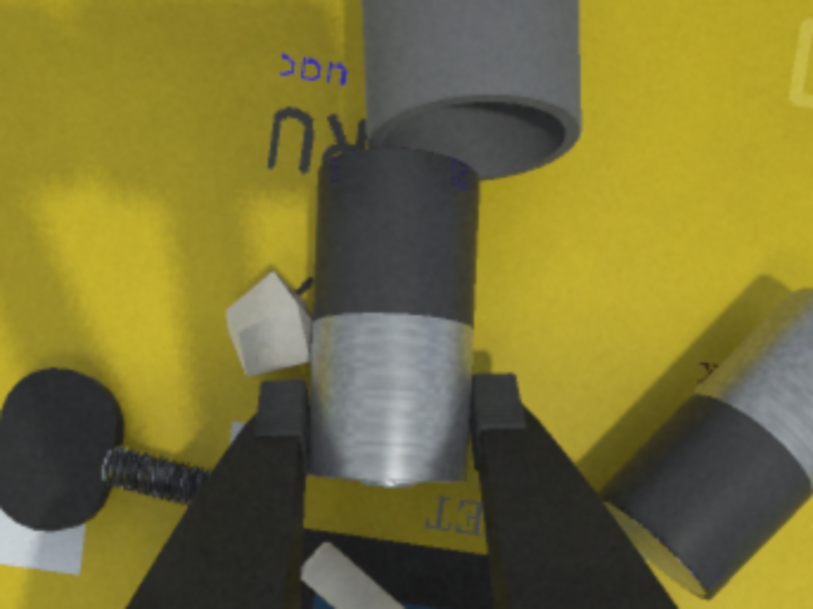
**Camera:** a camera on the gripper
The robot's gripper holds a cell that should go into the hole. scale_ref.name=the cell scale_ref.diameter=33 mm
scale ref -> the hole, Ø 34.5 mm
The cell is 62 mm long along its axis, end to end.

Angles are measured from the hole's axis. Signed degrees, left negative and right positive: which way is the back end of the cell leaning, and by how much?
-4°

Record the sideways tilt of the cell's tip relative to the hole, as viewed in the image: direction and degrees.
Right, 4°

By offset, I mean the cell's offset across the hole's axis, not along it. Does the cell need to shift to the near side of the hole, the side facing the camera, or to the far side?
near
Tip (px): (399, 178)
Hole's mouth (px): (473, 144)
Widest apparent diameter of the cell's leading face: 163 px
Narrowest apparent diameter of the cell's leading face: 58 px
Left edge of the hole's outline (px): (383, 149)
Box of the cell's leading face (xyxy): [317, 146, 480, 204]
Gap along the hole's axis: 2 mm
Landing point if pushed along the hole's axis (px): (398, 166)
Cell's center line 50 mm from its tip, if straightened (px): (407, 426)
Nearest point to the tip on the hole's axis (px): (473, 157)
